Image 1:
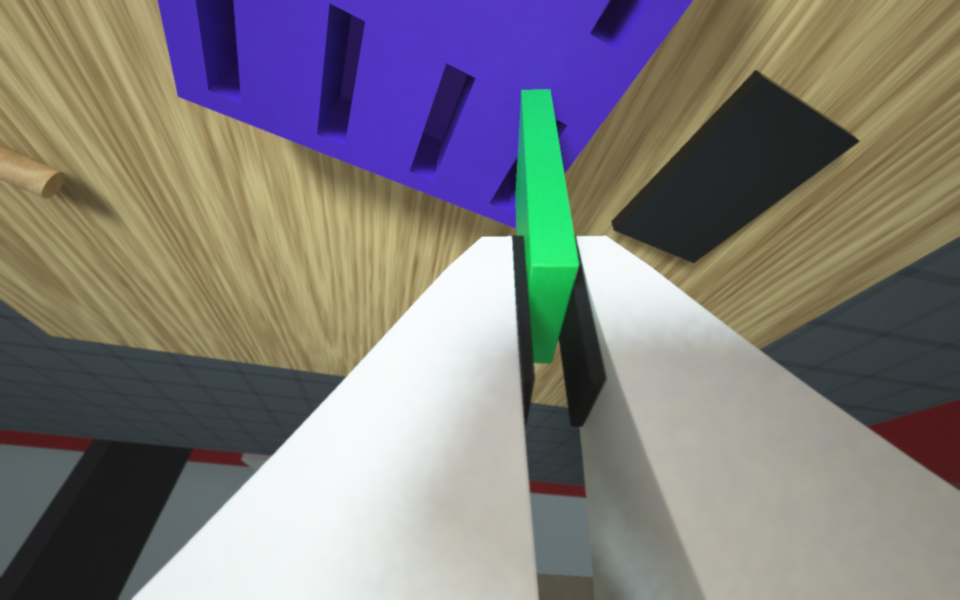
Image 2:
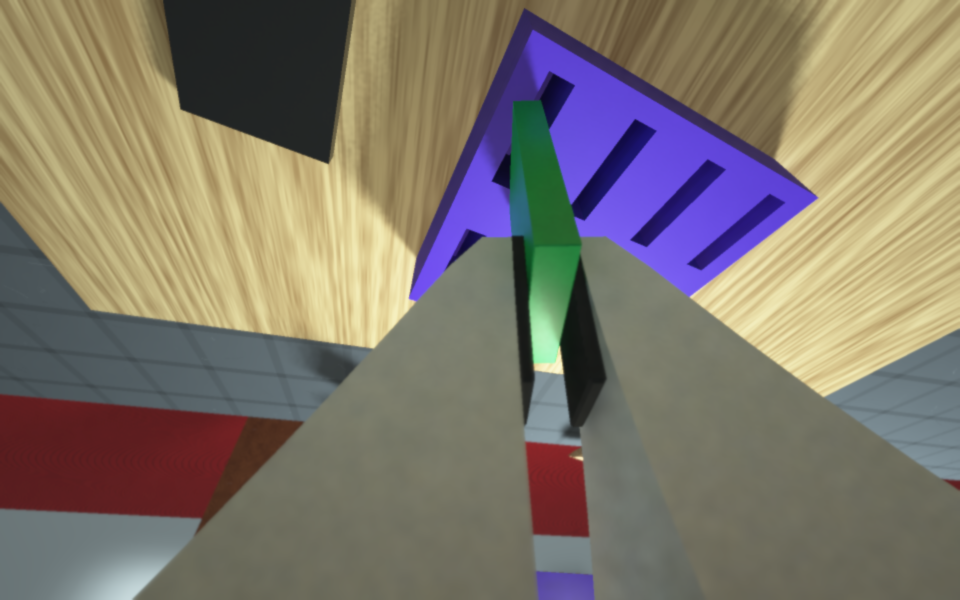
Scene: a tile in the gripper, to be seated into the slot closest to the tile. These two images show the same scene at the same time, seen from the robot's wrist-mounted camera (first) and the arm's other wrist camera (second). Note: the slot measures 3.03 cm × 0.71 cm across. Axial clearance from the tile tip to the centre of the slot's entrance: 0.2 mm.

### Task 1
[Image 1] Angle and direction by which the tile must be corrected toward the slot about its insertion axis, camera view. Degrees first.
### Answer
26° clockwise

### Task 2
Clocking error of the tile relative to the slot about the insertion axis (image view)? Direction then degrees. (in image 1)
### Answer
CCW 26 deg

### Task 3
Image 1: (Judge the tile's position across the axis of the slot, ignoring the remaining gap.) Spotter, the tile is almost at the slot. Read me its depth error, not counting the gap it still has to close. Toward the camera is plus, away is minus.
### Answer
+5.5 mm

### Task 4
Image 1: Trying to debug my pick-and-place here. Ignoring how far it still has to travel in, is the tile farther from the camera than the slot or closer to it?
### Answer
Closer

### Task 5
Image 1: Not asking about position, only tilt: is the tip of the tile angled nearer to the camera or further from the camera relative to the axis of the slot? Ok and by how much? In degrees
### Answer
0 degrees

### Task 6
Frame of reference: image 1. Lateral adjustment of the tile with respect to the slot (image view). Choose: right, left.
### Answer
Left
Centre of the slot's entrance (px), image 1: [524, 168]
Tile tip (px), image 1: [530, 149]
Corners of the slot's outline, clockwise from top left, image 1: [543, 112], [567, 125], [509, 211], [489, 203]
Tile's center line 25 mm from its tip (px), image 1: [535, 211]
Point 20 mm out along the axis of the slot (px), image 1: [526, 215]
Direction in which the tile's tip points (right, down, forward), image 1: [0.04, -0.80, 0.60]
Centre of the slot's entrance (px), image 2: [529, 138]
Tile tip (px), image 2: [523, 159]
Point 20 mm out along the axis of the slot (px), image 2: [536, 177]
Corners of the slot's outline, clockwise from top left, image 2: [549, 70], [575, 85], [513, 190], [491, 181]
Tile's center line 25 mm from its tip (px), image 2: [531, 213]
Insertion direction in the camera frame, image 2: [0.00, -0.74, 0.68]
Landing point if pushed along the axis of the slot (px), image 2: [523, 159]
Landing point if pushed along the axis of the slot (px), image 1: [530, 148]
